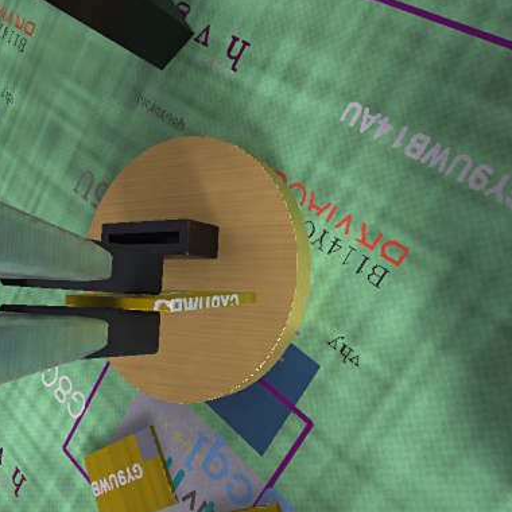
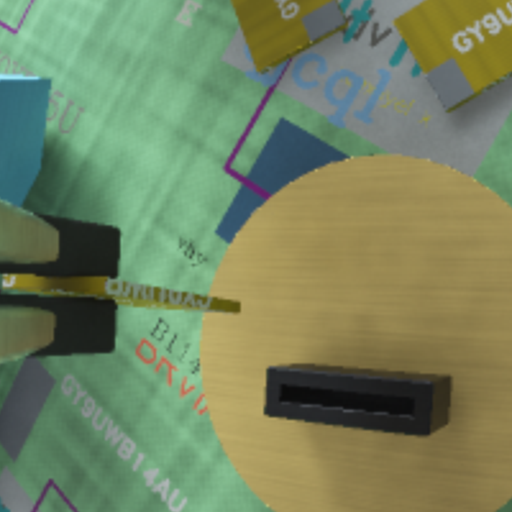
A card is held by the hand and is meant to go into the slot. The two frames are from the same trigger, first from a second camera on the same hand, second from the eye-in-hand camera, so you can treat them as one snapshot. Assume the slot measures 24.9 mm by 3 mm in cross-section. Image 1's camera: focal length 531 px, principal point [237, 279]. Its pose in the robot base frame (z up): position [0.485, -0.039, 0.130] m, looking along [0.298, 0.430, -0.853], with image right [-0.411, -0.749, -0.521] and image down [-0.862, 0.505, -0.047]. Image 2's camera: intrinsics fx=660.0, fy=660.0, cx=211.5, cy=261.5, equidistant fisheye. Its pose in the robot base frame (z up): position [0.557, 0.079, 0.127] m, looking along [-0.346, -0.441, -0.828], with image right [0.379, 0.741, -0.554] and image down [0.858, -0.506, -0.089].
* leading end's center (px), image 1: [209, 295]
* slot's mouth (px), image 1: [141, 238]
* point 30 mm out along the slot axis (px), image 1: [50, 222]
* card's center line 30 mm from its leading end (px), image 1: [122, 302]
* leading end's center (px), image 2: [186, 304]
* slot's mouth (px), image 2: [343, 400]
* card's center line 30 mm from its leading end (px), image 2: [59, 284]
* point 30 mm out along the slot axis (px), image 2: [256, 422]
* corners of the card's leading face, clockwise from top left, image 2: [138, 296], [241, 301], [240, 314], [137, 307]
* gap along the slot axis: 8.0 mm
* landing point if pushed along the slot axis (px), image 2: [210, 306]
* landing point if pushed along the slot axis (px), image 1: [228, 296]

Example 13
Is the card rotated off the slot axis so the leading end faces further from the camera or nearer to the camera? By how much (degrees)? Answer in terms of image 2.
nearer, 3 degrees

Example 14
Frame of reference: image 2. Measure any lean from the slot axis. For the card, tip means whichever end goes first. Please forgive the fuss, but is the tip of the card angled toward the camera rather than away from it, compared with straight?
Yes

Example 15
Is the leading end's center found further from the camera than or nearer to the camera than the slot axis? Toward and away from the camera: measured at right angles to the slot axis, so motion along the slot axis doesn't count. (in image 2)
further

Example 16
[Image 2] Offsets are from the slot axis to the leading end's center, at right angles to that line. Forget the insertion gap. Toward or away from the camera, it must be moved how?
Toward the camera

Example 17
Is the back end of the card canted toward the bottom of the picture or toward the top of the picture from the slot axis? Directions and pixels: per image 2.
up

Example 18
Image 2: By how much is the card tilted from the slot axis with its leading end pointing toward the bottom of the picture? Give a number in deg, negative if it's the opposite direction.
+4

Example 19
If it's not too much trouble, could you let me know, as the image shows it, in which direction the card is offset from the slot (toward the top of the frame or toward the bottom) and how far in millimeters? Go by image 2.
Toward the top of the frame, 18.4 mm
